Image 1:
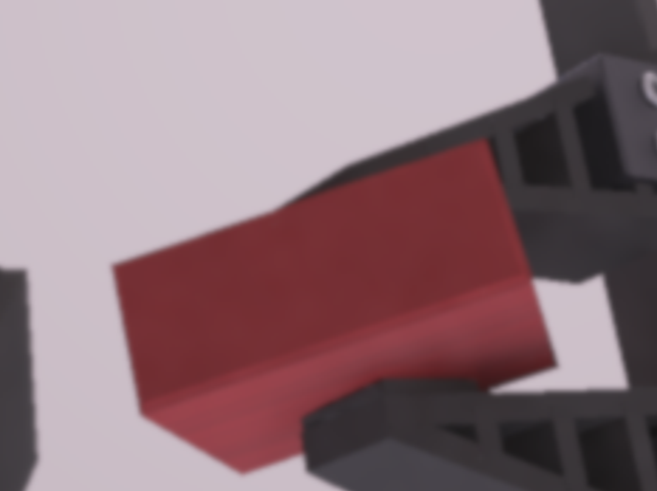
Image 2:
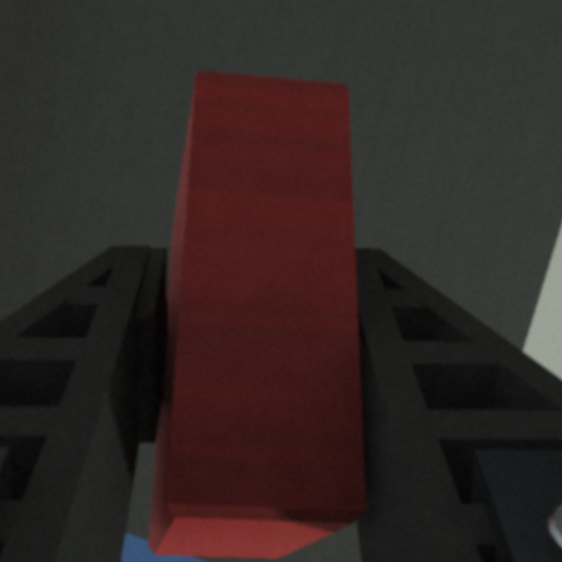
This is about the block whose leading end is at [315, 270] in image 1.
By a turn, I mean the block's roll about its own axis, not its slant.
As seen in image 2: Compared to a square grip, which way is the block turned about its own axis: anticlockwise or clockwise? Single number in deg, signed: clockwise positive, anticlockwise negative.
7
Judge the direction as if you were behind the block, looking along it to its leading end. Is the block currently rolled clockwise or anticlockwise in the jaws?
clockwise
